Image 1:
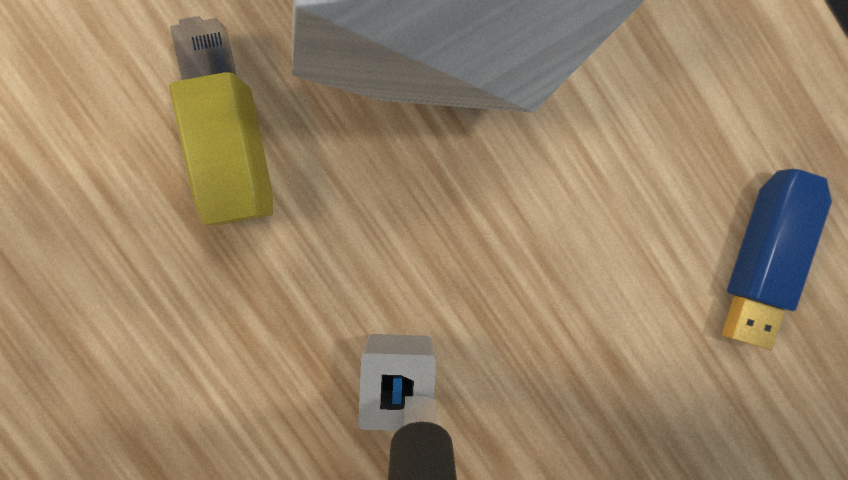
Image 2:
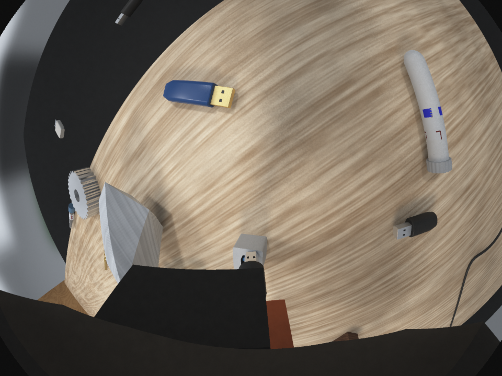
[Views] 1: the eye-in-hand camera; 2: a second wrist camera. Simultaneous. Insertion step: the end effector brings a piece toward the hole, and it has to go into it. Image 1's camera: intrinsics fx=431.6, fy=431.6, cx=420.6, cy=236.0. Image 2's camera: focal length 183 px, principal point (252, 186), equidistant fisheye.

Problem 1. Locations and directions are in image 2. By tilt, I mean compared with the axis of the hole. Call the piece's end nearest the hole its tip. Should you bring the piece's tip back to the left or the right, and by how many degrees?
The right, 13.0°

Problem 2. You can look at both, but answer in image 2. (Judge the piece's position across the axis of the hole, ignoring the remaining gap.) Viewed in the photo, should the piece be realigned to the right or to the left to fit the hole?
Left

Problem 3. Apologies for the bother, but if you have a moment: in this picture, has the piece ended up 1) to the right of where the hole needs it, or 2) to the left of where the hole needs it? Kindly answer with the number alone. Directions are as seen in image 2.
1

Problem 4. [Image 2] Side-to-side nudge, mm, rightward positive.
-1.2 mm

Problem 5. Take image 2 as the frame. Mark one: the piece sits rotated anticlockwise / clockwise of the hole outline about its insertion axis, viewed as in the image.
anticlockwise

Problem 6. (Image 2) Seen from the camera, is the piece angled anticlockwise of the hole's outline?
Yes

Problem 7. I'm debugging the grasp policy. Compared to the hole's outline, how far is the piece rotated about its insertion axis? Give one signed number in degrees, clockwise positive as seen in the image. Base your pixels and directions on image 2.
-4.6°

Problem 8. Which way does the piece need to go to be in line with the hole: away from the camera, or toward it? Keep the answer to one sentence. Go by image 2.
It needs to go away from the camera.

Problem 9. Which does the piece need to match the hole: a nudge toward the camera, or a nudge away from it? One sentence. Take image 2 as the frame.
It needs a nudge away from the camera.

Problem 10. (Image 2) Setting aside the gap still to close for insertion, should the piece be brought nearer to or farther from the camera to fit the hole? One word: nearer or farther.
farther
